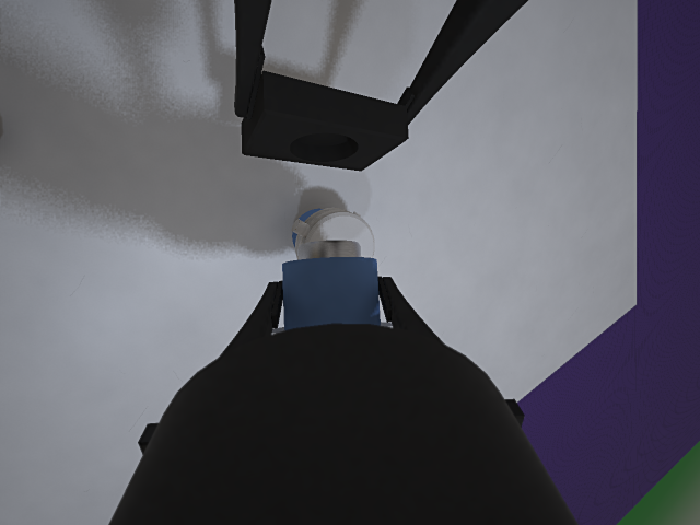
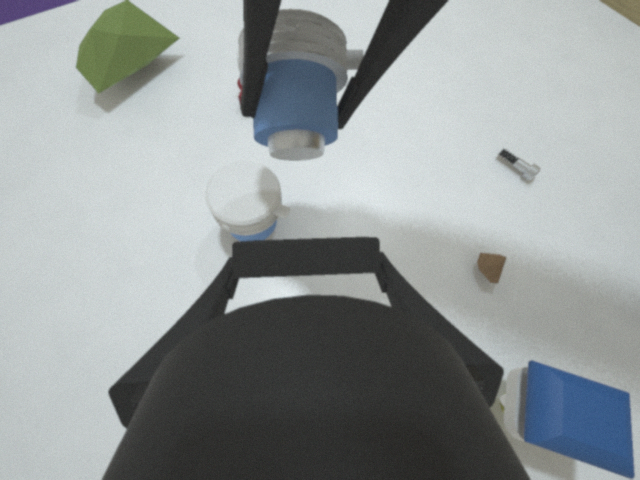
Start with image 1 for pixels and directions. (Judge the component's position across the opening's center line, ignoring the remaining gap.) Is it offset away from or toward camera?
Away
